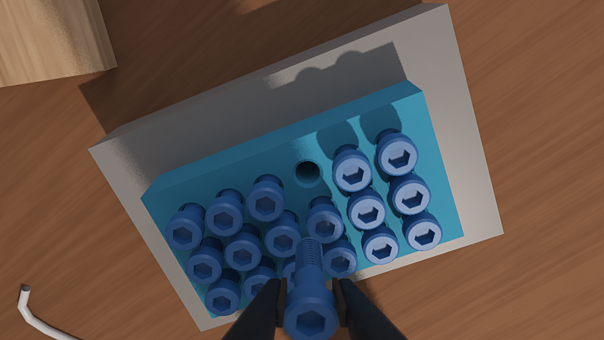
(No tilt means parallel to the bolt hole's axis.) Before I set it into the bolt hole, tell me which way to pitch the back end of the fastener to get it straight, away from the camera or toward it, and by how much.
Away from the camera by 3°

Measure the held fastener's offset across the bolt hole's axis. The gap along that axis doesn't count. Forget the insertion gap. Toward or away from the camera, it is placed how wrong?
Too far away from the camera

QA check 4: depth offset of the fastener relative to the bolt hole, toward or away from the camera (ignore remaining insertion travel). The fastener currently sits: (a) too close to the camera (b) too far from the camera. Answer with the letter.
b

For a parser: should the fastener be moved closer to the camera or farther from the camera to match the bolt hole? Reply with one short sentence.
It should be moved closer to the camera.

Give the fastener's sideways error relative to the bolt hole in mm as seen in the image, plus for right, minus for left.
-1 mm

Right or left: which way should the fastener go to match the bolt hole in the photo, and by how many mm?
Right, 1 mm
